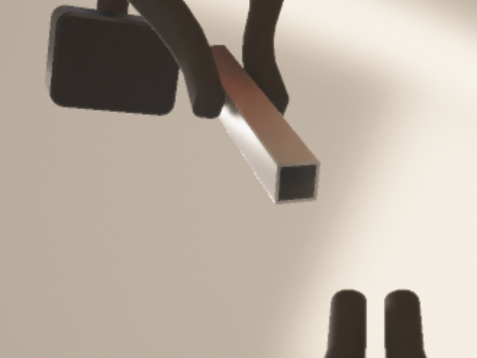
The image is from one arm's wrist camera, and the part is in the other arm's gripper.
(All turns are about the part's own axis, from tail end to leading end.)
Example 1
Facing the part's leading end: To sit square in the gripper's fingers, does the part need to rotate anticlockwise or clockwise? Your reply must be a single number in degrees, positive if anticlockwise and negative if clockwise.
-9
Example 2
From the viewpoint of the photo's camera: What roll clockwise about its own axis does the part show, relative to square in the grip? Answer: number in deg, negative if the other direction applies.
-9
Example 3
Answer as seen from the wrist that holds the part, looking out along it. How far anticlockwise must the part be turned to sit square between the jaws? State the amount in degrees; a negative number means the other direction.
9
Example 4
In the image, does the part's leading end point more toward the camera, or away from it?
Toward
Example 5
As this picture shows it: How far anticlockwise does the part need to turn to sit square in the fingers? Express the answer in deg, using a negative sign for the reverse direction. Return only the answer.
-9
